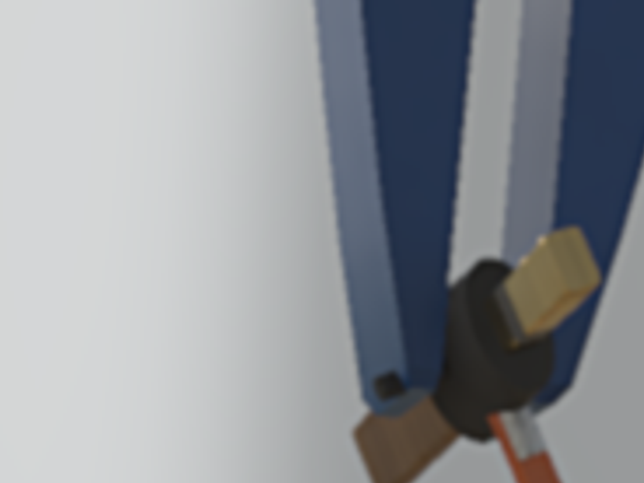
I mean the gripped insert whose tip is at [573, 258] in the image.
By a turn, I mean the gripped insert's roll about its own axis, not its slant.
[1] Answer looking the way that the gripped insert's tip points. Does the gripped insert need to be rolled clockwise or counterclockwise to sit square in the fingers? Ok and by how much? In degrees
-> 26.8 degrees counterclockwise
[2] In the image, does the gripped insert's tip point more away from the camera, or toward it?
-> toward
